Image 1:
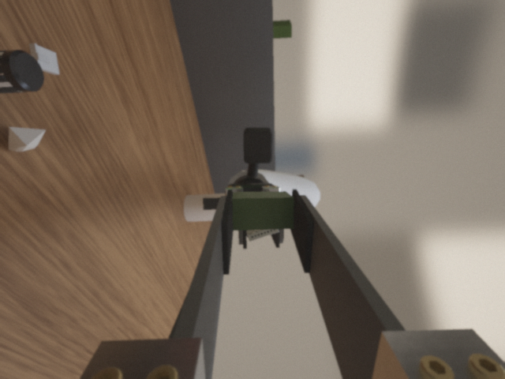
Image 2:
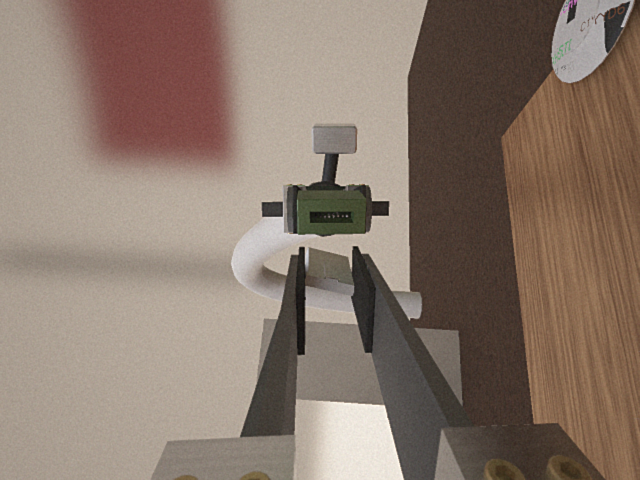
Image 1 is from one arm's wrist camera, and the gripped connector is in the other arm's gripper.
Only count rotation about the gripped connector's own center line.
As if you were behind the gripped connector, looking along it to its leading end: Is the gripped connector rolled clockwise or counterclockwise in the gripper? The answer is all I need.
clockwise

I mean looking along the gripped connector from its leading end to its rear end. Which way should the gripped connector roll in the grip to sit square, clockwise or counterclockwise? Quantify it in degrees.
16.4° clockwise

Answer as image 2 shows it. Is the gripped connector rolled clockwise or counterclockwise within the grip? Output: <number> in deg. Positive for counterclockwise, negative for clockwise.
-16.4
